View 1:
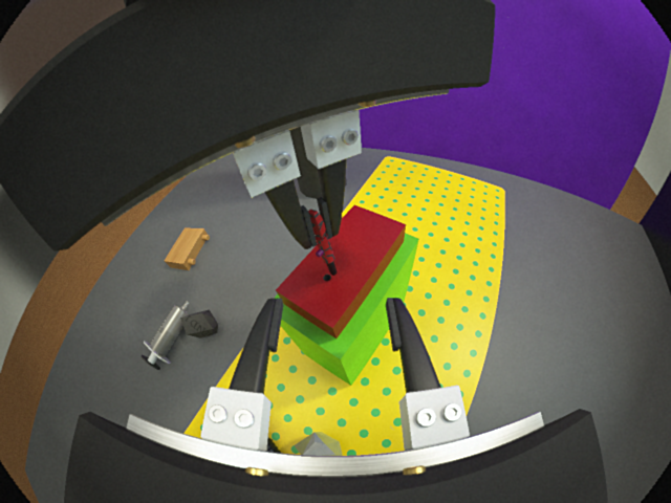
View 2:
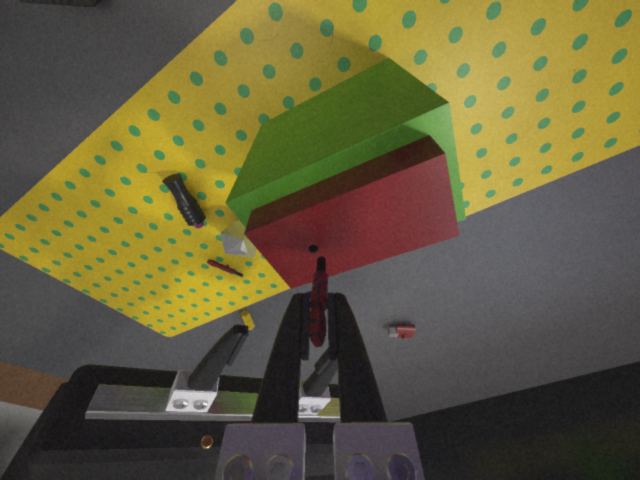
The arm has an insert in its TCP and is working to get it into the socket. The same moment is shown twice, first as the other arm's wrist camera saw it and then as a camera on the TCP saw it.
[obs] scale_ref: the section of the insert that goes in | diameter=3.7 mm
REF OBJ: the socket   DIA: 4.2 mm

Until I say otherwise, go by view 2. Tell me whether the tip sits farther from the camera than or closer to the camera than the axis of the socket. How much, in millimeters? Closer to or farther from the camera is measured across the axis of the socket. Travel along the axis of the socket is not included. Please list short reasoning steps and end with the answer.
View 2: tip at (321, 259), socket at (313, 248)
View 1: tip at (333, 272), socket at (327, 277)
Let g be the gap along the axis, d the offset away from view 2's camera, and s the offset to the right in view 2
s ≈ 3.4 mm
In view 2 it looks 4.4 mm out along the axis: 0.68 g + 0.73 d - 0.02 s = 4.4
In view 1 it looks 1.6 mm out along the axis: 0.56 g - 0.8 d + 0.23 s = 1.6
Solving: g = 4.4 mm, d = 2.0 mm
Final answer: farther, 2.0 mm
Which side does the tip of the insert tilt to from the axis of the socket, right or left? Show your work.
Tip at (321, 259)
30 mm back along its center line: (318, 318)
If it were straight, that would be at (322, 326)
The difference has a component of 4.7 px left
At about 3.17 px/mm, that's 4.7 / 3.17 = 1.5 mm
Its rear end leans asin(1.5 / 30) = 3° that way, so its tip points right
Final answer: right
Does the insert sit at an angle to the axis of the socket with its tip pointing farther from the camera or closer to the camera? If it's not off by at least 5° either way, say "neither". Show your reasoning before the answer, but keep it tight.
If it were straight, the insert would be seen about 45° from end-on
It's seen about 38° from end-on
Its rear end leans 45 - 38 = 7° closer to the camera, so its tip points farther from the camera
Final answer: farther
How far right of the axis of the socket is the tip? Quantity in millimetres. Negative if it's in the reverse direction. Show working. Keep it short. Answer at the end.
Tip at (321, 259), socket at (313, 248)
Gap along the axis ≈ 4.3 mm
Pushed straight in, it lands at (321, 252)
Its miss has a component of 8.2 px right
Scale that way ≈ 2.42 px/mm
Offset = 8.2 / 2.42 = 3.4 mm
Final answer: 3.4
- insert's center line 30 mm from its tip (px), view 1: (317, 227)
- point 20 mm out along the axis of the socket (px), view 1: (321, 253)
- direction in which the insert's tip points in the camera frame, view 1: [0.22, 0.68, 0.70]
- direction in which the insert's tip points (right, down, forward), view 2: [0.04, -0.55, 0.83]
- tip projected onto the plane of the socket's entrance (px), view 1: (334, 277)
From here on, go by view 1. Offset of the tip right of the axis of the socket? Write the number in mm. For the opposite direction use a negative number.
3.8
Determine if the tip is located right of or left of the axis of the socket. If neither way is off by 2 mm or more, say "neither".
right
